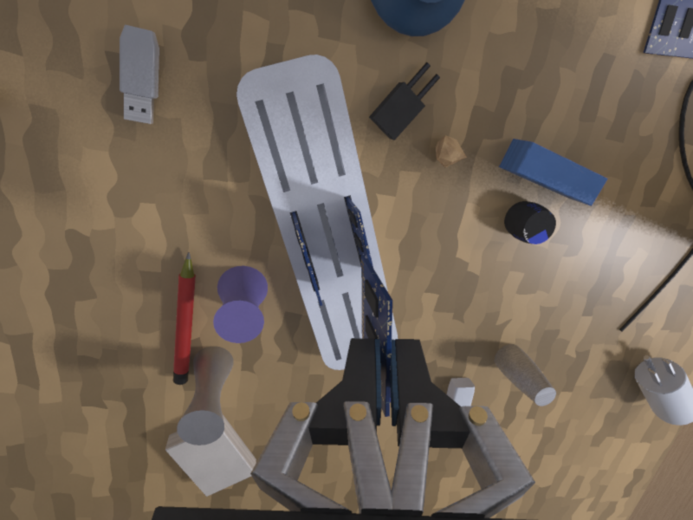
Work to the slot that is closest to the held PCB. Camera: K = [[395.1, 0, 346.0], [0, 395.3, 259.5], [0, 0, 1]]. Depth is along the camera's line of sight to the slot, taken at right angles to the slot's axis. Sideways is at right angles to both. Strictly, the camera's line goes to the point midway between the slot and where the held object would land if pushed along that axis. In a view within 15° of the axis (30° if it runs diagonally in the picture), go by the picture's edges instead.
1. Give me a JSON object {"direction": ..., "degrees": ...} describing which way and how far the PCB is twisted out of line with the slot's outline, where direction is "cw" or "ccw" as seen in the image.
{"direction": "cw", "degrees": 12}

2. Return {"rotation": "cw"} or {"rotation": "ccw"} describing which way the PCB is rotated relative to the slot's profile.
{"rotation": "cw"}

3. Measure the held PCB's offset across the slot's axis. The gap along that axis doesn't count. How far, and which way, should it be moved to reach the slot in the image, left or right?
1.0 mm left
